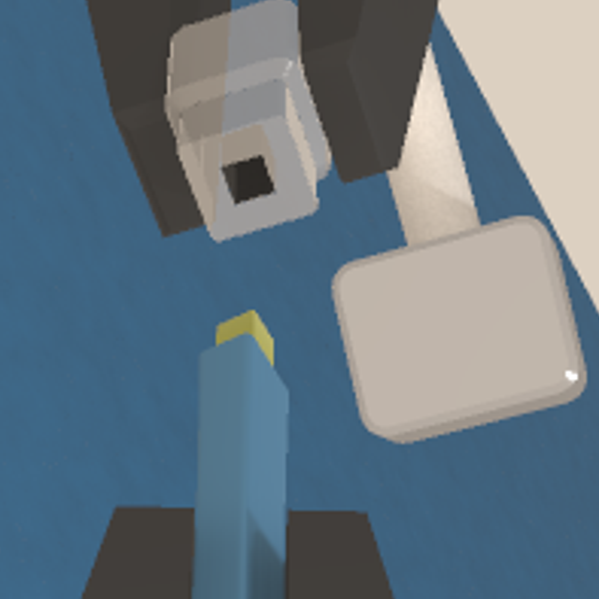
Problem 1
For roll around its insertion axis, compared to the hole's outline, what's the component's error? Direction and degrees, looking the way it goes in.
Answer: Counterclockwise 9°
